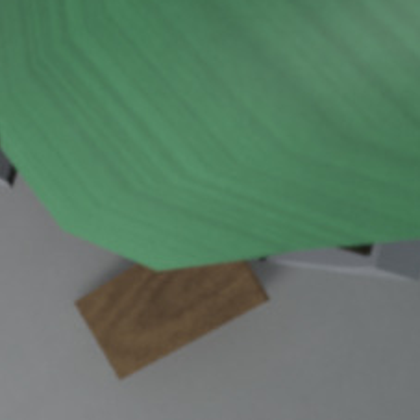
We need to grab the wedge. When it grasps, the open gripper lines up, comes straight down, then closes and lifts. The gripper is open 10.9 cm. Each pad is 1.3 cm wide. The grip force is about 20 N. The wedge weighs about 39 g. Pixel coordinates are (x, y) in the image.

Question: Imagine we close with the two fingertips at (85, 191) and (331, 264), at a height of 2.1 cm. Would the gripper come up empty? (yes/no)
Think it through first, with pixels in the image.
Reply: Way in: clear.
The fingers overlap it by 2.1 cm from their tips.
They meet a corner or a slope.
That's too steep for friction to hold.
Answer: yes
